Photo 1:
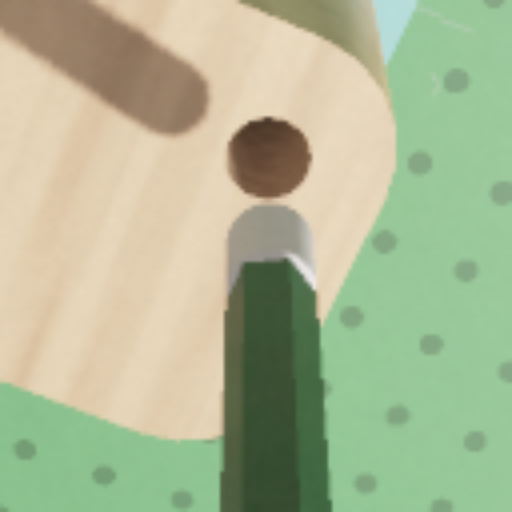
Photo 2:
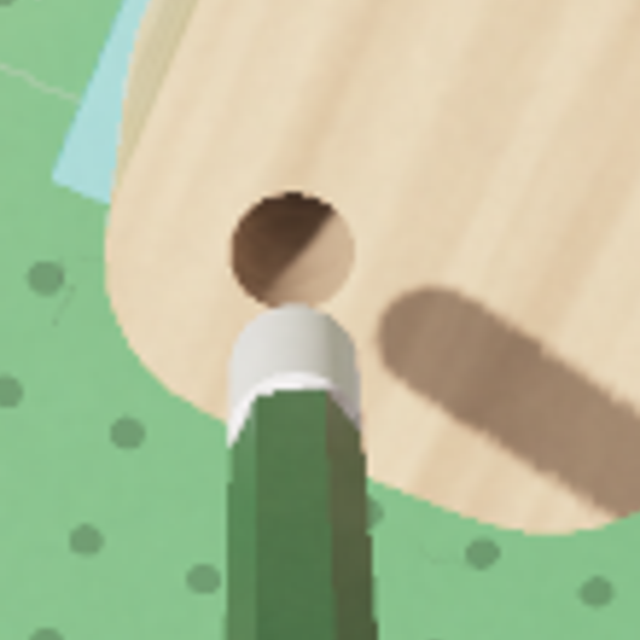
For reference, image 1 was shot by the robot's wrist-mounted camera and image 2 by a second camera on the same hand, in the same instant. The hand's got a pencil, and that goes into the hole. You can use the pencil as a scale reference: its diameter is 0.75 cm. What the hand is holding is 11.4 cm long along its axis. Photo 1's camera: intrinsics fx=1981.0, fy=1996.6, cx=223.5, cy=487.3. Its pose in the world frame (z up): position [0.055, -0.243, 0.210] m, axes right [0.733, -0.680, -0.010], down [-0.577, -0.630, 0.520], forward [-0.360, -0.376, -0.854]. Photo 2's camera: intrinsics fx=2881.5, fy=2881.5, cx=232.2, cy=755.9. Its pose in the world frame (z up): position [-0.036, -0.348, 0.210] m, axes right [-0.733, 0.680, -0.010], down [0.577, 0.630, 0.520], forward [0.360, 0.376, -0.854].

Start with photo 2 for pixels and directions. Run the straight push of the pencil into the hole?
Yes. It's lined up and straight, so slide it straight in.

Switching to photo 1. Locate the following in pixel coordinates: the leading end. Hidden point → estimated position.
x=269, y=239

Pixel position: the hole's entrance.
x=268, y=158

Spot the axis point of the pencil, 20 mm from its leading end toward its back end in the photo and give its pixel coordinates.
x=272, y=346

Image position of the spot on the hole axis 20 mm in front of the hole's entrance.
x=270, y=249

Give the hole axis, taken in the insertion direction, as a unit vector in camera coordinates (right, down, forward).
[0.01, -0.52, 0.85]

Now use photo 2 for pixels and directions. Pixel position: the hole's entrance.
x=292, y=252

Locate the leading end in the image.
x=294, y=358

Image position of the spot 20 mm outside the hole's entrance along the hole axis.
x=294, y=381

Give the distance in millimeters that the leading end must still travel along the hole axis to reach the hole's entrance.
17.3 mm

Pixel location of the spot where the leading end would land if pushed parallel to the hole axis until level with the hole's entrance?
x=292, y=248

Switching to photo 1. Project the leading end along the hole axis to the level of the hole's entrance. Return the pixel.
x=268, y=161
